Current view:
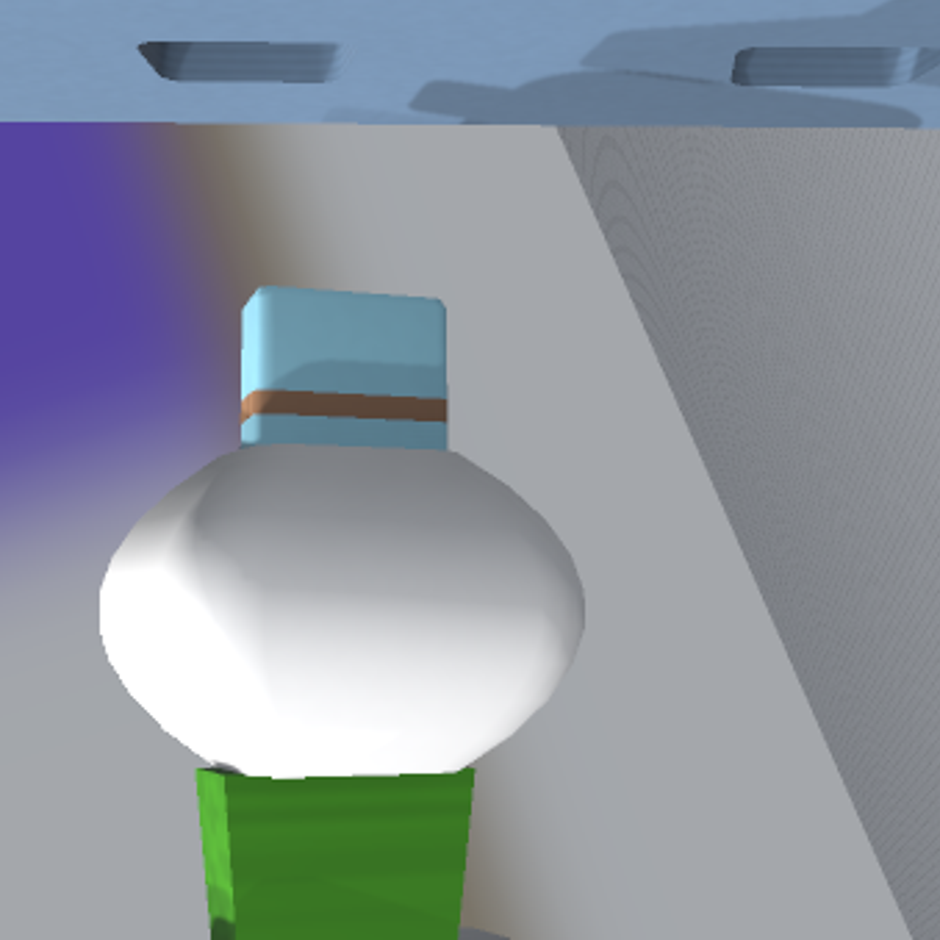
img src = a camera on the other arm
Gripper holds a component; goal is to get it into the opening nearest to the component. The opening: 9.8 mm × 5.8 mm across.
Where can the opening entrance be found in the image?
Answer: [248, 62]
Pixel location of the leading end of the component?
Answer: [336, 301]
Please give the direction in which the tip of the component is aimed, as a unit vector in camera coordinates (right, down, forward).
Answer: [0.00, -0.98, 0.20]
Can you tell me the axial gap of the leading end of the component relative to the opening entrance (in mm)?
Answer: 10.6
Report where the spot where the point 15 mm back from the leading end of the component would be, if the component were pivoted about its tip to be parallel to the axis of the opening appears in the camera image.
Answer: [335, 636]
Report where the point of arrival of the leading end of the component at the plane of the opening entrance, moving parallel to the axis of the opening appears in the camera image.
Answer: [337, 78]
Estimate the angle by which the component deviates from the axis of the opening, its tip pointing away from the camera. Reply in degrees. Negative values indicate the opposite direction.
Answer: 0.0
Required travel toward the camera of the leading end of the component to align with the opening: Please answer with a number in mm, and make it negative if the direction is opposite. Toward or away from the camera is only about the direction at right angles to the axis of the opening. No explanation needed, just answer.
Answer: 2.2
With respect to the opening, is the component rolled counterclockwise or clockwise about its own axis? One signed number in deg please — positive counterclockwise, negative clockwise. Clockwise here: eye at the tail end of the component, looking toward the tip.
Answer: -20.0
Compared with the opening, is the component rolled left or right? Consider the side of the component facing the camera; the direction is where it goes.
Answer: Right
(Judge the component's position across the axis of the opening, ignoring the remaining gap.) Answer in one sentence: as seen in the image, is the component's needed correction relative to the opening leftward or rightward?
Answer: Its needed correction is leftward.
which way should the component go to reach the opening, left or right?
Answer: left
